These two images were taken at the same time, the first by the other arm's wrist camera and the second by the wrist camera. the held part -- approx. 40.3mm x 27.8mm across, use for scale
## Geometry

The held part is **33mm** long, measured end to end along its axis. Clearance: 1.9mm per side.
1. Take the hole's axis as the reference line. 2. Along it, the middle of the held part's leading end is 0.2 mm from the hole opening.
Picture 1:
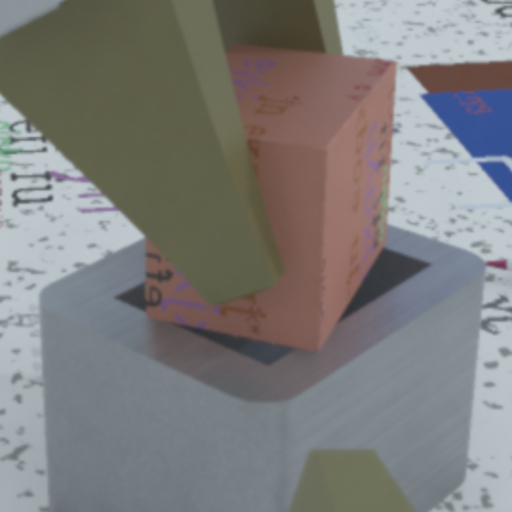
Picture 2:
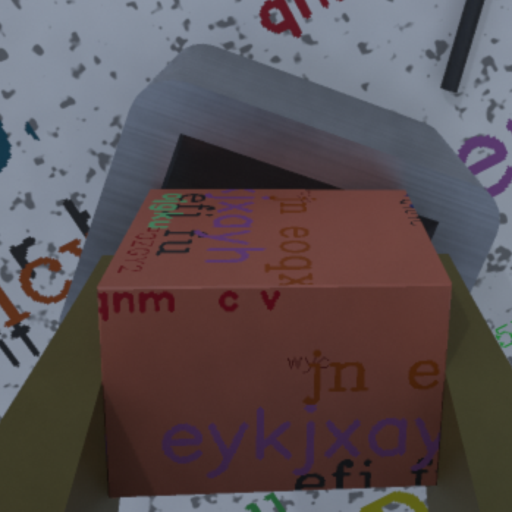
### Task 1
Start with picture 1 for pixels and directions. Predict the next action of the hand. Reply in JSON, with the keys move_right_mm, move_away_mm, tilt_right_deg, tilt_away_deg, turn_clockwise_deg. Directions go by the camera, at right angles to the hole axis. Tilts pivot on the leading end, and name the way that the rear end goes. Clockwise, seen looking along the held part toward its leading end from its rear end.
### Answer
{"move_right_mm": 0.6, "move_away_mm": -0.3, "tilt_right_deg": 0, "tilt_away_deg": 0, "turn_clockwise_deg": 19}
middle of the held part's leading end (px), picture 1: [271, 278]
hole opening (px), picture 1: [274, 280]
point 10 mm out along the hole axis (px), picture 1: [276, 226]
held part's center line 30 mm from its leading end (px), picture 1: [275, 109]
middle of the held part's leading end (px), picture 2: [279, 269]
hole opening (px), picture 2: [279, 265]
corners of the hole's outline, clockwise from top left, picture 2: [180, 133], [439, 221], [368, 383], [118, 309]
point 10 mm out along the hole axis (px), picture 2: [279, 294]
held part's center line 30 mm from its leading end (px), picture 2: [277, 377]
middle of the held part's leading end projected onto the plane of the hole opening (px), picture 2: [279, 269]
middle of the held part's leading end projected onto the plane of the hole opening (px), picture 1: [271, 279]
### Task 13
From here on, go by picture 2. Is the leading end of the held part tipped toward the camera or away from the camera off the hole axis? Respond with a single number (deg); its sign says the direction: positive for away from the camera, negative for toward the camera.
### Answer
0
